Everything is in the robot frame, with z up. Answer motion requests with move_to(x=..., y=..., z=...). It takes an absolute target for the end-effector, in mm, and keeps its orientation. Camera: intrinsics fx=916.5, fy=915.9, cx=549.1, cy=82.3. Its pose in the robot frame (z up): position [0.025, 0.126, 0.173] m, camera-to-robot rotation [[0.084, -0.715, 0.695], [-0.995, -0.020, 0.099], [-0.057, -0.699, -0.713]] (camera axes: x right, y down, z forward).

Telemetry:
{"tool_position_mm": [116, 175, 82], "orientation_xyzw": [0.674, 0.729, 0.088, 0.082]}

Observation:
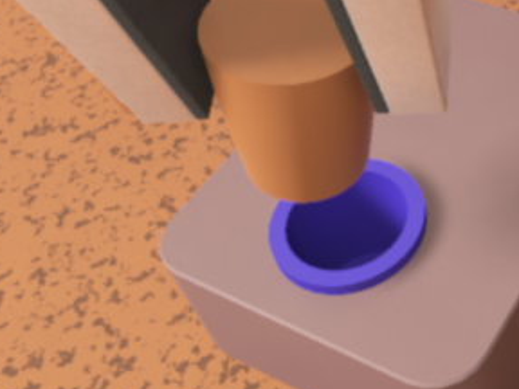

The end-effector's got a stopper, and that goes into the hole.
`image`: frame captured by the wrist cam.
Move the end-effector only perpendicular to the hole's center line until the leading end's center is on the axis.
move_to(x=124, y=177, z=82)
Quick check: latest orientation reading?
[0.674, 0.729, 0.088, 0.082]
